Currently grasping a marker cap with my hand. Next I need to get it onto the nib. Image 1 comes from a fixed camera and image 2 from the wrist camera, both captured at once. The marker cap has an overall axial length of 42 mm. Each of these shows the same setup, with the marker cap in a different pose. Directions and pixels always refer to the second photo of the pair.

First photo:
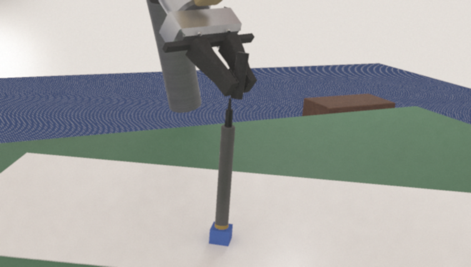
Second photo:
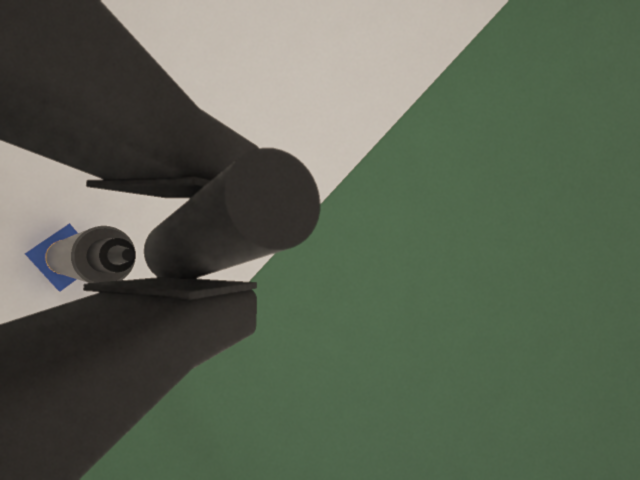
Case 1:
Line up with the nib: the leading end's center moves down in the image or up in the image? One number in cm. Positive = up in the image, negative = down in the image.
-0.05
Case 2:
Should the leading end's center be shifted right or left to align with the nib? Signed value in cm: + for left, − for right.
0.77
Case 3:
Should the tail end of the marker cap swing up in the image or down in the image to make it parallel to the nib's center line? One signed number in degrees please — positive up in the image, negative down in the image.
-7.2
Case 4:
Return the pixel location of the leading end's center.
(175, 251)
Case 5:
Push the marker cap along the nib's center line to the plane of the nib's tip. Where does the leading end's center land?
(173, 252)

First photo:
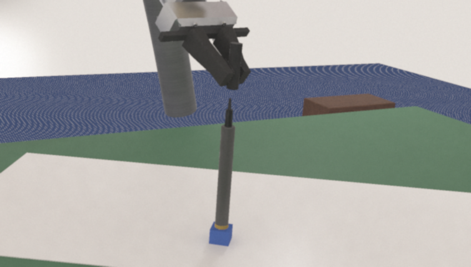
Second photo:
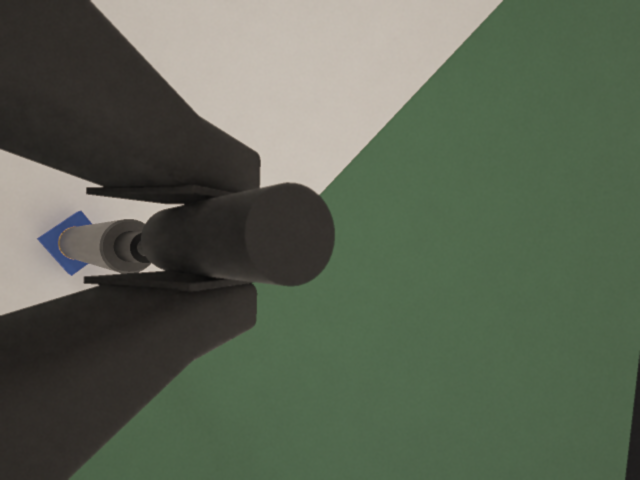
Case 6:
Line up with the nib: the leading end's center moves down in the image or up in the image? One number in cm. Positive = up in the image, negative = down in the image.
-0.17
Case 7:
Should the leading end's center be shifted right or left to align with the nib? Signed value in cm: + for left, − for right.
0.00
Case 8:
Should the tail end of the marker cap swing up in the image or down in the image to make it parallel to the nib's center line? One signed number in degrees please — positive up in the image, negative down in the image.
-0.9
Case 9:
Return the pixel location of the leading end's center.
(173, 239)
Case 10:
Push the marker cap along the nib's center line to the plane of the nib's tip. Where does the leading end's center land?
(159, 239)

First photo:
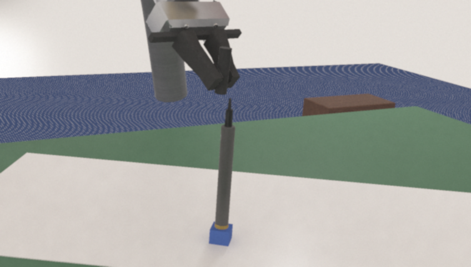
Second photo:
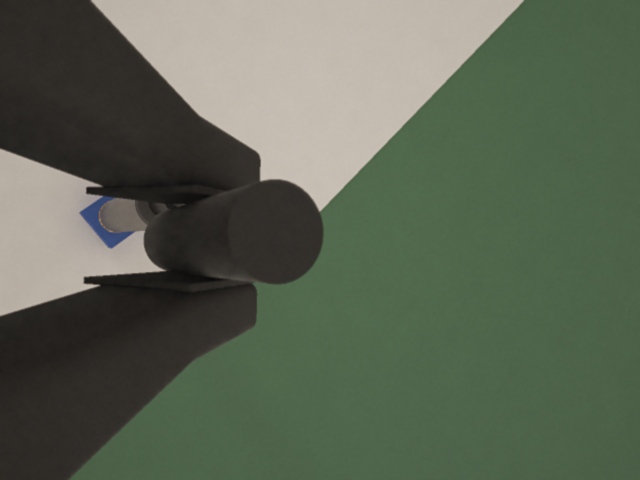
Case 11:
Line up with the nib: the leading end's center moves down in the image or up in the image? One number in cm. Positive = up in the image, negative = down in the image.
0.87
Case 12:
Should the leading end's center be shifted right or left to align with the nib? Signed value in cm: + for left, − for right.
-0.41
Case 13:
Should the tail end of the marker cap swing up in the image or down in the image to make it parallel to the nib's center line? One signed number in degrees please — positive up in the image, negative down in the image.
-1.9
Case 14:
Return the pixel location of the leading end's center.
(175, 240)
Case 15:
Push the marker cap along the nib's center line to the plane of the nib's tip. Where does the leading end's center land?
(170, 240)

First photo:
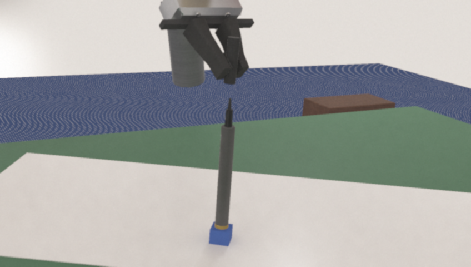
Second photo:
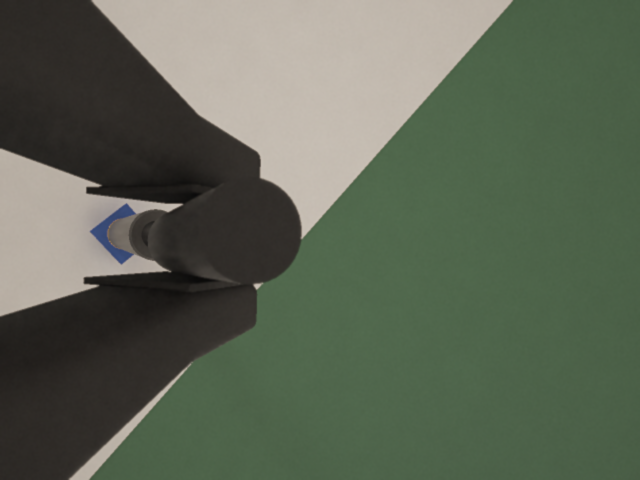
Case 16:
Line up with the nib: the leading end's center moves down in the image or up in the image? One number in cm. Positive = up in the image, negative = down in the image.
0.09
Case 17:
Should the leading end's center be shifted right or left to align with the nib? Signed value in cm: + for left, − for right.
-0.14
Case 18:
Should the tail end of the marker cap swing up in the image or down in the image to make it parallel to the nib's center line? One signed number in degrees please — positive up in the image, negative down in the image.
-2.5
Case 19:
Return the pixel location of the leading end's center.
(180, 241)
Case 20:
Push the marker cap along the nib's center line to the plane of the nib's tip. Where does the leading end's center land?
(167, 240)
